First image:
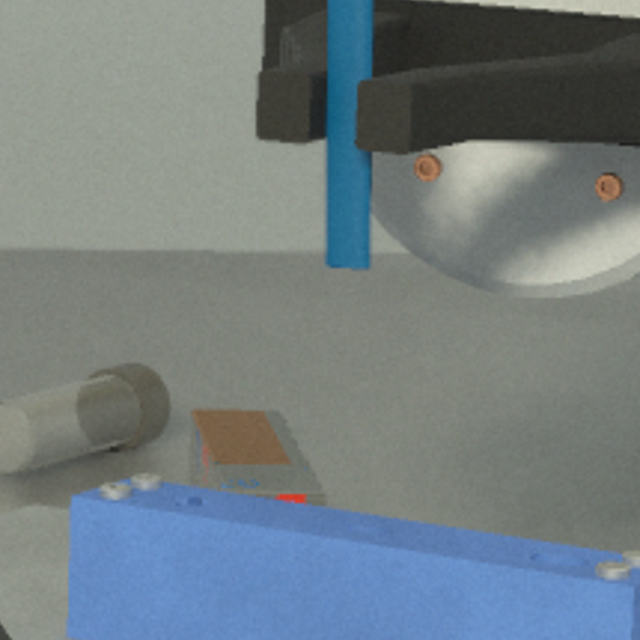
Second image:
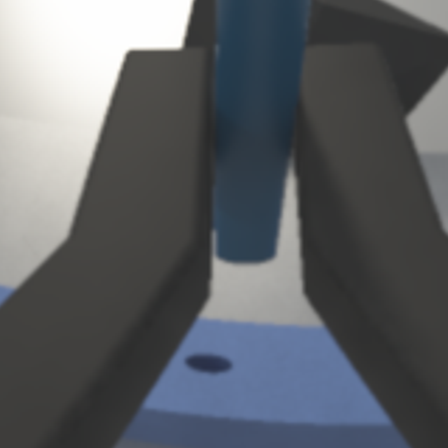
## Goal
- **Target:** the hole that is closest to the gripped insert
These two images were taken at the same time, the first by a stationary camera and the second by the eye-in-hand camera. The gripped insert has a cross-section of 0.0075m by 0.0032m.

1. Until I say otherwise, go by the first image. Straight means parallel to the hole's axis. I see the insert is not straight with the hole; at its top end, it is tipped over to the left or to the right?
It is tipped to the left.
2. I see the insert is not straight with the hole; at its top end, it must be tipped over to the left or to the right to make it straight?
It must be tipped to the right.
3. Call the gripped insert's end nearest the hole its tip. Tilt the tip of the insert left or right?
Left
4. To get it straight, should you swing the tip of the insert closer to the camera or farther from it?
farther
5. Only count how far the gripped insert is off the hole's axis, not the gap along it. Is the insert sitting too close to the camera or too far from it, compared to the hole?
Too far
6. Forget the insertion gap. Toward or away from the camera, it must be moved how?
Toward the camera
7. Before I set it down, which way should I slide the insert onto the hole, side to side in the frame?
Right
